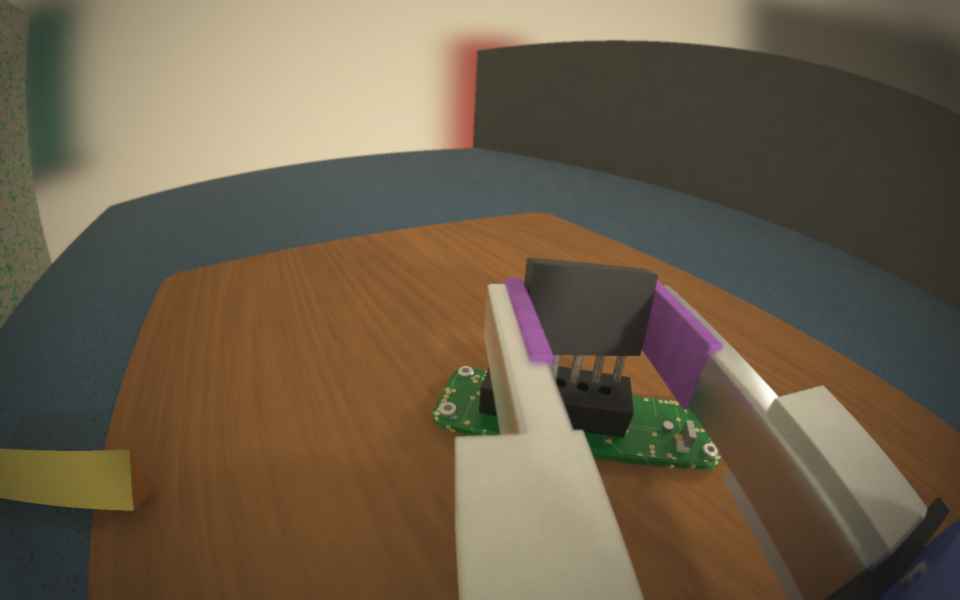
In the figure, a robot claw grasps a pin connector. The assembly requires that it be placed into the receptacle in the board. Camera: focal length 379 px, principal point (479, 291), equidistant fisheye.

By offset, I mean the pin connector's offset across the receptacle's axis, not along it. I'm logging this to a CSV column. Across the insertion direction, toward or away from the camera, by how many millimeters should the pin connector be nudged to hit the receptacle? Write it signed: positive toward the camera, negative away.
-1.4
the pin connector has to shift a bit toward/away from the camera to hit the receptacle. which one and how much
away, 1.4 mm
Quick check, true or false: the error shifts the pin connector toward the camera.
True
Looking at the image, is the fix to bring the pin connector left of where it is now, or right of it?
The fix is to bring it left.
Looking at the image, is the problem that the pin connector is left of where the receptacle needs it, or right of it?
It's right of it.
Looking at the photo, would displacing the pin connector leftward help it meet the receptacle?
Yes
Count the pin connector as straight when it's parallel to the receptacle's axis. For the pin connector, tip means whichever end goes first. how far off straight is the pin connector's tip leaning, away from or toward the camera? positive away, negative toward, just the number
-12°
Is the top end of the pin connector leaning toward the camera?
No
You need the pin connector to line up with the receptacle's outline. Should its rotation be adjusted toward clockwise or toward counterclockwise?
It should be adjusted toward clockwise.
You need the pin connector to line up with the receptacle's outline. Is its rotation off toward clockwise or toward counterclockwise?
It's off toward counterclockwise.
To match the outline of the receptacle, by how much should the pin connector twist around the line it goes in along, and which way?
Clockwise, 19°.
